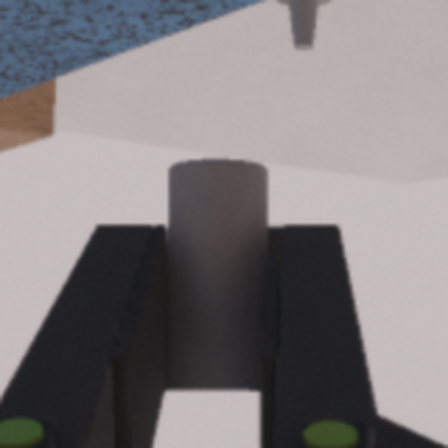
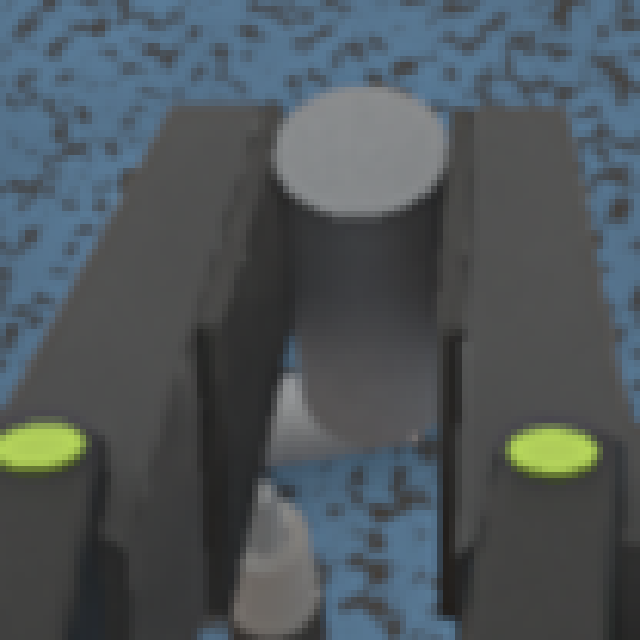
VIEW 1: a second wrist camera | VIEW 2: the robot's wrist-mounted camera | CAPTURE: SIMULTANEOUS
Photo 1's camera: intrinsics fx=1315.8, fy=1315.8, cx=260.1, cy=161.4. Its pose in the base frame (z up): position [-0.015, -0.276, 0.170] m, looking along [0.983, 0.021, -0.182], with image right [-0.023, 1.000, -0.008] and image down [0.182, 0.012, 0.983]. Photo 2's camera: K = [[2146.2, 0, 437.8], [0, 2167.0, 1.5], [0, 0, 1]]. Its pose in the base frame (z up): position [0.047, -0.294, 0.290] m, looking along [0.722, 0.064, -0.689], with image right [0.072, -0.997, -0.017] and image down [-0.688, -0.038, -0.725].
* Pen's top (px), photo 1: [303, 47]
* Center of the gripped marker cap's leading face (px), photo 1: [218, 167]
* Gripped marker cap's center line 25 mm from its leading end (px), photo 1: [216, 355]
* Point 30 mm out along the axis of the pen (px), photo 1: [303, 267]
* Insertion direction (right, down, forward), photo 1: [0.01, -0.98, 0.18]
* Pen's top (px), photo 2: [260, 493]
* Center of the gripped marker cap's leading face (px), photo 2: [377, 383]
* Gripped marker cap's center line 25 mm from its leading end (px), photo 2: [363, 189]
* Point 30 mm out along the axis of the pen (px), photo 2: [233, 284]
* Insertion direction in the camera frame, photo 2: [0.02, 0.72, 0.69]
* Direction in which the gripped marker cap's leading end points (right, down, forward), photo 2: [0.02, 0.72, 0.69]
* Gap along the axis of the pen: 17 mm
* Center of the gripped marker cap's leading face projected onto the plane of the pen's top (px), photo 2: [383, 492]
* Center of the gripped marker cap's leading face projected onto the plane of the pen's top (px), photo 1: [220, 48]

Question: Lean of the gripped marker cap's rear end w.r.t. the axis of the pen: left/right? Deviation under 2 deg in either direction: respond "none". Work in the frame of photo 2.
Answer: none

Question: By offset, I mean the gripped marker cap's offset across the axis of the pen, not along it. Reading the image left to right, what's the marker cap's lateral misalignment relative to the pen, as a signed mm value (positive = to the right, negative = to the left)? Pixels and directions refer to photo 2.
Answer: +11 mm

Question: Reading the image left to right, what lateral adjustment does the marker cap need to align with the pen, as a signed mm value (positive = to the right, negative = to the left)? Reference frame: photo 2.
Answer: -11 mm

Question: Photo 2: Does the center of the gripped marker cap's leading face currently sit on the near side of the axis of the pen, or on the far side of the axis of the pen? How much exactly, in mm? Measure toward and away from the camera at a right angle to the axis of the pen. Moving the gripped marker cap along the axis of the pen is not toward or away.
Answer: Near side, 1 mm

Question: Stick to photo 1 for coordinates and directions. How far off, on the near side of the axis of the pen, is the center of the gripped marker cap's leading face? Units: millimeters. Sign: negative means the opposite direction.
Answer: -1
